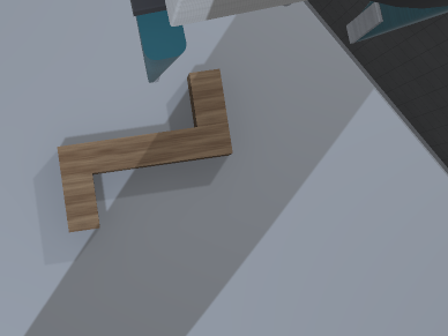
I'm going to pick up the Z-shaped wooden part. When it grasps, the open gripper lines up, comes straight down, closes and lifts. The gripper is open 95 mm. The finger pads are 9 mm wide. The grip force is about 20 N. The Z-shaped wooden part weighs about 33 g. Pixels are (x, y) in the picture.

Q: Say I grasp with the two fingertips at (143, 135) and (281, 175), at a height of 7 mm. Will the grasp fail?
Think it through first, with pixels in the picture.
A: Way in: a finger hits the Z-shaped wooden part at (140, 139).
Answer: Yes
